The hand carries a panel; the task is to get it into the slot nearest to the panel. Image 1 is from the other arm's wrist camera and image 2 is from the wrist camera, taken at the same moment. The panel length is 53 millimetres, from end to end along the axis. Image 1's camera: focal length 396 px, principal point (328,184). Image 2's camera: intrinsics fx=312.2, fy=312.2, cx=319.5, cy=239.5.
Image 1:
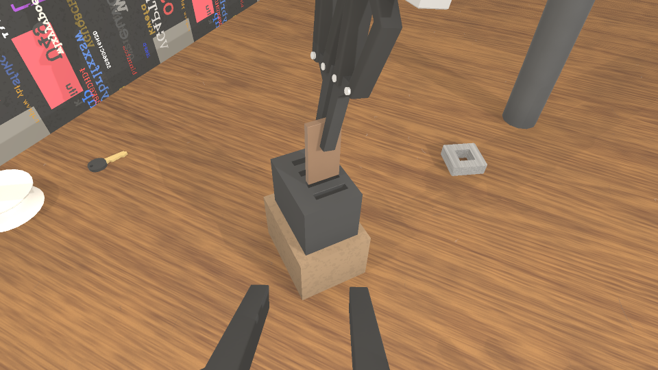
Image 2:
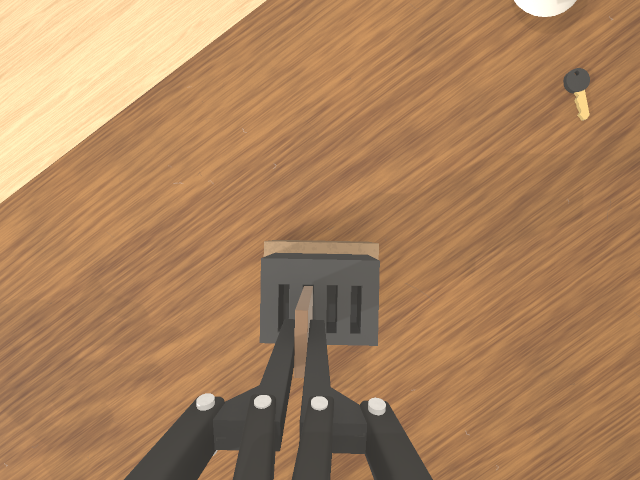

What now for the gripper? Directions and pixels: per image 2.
It's lined up and straight, so push it straight in.
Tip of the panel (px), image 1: (322,177)
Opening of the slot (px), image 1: (322,179)
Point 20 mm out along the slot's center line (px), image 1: (323,160)
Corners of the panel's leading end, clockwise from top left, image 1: (305,180), (335,170), (338,174), (308,185)
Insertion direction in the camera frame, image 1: [-0.02, 0.69, 0.72]
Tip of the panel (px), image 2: (308,309)
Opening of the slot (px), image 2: (307,308)
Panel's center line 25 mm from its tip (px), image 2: (305,322)
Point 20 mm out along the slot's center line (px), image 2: (305,318)
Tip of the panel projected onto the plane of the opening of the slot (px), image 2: (308,308)
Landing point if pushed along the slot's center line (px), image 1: (322,179)
